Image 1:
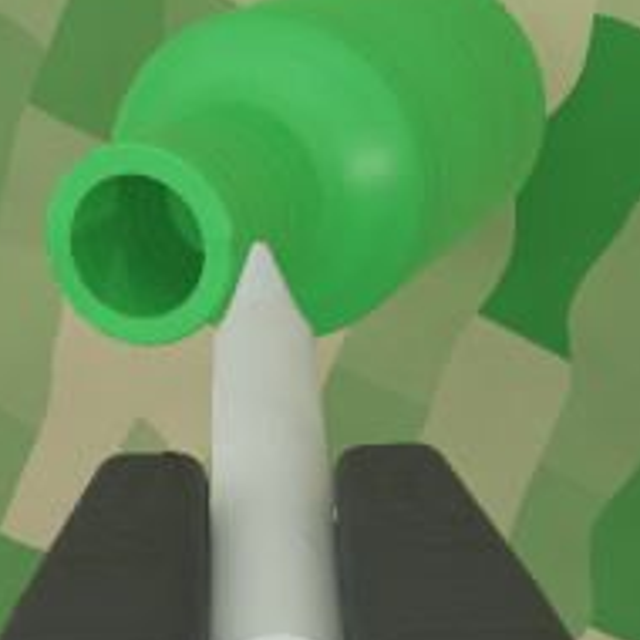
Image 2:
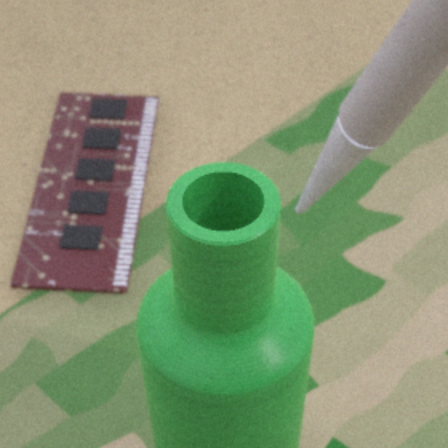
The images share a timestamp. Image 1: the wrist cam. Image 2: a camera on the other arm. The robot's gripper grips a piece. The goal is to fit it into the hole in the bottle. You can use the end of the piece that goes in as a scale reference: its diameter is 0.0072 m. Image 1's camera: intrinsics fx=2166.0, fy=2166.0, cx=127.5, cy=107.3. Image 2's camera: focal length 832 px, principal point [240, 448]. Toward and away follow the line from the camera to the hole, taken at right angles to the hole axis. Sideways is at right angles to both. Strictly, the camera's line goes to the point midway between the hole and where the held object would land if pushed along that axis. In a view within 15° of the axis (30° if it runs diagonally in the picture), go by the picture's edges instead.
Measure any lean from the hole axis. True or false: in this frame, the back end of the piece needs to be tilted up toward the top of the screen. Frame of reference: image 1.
True
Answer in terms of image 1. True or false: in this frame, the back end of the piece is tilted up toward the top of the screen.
False
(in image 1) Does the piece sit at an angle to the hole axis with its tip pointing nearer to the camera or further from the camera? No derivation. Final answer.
Further
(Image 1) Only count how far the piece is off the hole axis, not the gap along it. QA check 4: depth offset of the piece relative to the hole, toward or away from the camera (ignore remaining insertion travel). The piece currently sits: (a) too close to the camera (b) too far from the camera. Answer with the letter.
a
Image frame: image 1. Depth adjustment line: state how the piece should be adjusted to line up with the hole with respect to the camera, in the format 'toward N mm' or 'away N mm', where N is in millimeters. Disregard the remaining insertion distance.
away 11.8 mm
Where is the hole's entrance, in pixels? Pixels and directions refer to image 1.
[136, 246]
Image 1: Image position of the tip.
[259, 249]
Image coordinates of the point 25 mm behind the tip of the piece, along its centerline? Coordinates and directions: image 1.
[264, 353]
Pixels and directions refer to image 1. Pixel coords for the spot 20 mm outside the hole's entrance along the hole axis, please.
[38, 298]
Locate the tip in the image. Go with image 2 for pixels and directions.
[299, 210]
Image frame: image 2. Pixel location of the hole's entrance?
[223, 200]
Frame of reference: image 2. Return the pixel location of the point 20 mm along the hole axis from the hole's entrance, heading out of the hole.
[221, 98]
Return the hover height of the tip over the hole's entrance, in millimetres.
1.8 mm
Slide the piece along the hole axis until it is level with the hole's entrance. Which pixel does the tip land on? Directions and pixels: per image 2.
[298, 218]
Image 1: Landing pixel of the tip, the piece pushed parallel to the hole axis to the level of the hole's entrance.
[267, 245]
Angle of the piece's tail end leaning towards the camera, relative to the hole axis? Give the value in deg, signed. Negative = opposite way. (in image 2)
13
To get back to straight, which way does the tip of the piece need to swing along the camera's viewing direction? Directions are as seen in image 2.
Toward the camera
